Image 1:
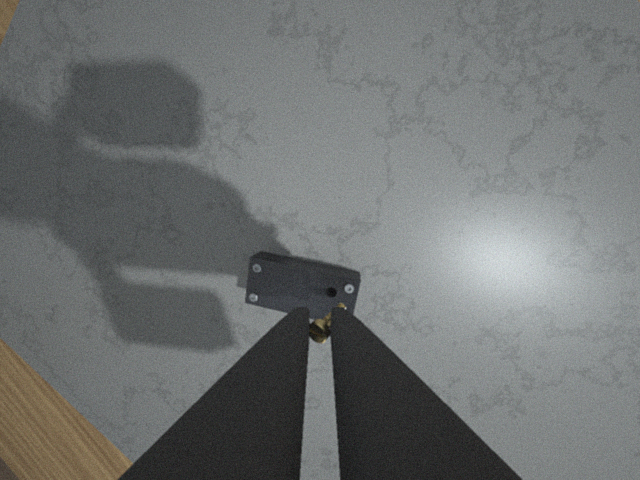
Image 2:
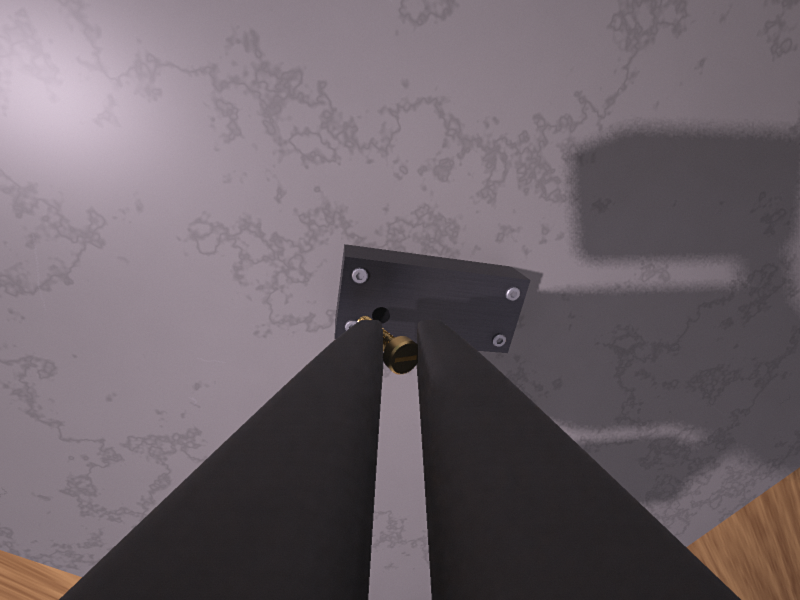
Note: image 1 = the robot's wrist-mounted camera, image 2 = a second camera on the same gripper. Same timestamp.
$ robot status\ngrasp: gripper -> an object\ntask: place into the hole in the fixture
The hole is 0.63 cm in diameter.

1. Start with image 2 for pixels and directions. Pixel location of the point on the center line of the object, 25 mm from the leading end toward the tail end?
(405, 358)
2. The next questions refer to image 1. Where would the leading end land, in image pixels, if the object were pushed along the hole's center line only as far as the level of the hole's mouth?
(342, 298)
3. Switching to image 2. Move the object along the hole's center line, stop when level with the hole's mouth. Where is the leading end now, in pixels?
(361, 308)
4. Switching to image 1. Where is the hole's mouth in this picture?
(331, 292)
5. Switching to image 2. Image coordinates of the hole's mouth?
(381, 315)
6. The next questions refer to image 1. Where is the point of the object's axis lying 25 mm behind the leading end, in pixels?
(316, 333)
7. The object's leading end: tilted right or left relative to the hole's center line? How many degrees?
Right, 21.5°
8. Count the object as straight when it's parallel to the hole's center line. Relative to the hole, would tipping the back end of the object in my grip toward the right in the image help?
Yes
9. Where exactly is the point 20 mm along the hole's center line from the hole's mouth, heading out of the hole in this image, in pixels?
(327, 309)
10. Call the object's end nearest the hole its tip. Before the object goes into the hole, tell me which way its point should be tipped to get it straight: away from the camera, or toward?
Away
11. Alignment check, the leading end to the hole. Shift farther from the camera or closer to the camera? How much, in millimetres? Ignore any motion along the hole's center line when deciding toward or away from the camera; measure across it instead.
Closer, 2.1 mm
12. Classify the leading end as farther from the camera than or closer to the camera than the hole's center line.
Farther
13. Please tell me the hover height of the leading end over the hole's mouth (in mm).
11.5 mm
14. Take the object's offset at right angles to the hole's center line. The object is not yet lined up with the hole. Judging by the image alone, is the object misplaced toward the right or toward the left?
Toward the right
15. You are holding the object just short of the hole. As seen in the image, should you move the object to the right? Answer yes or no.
No
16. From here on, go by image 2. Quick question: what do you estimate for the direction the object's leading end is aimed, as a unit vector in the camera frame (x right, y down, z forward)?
[-0.50, -0.31, 0.81]
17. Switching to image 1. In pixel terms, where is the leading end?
(341, 307)
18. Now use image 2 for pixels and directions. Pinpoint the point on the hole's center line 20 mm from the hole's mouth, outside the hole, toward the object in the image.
(387, 343)
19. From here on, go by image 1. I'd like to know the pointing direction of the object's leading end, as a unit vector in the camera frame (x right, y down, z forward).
[0.50, -0.17, 0.85]
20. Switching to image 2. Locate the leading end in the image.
(363, 323)
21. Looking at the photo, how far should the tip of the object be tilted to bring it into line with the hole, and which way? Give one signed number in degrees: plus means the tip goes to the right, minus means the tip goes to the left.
21.9°
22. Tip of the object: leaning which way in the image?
Left
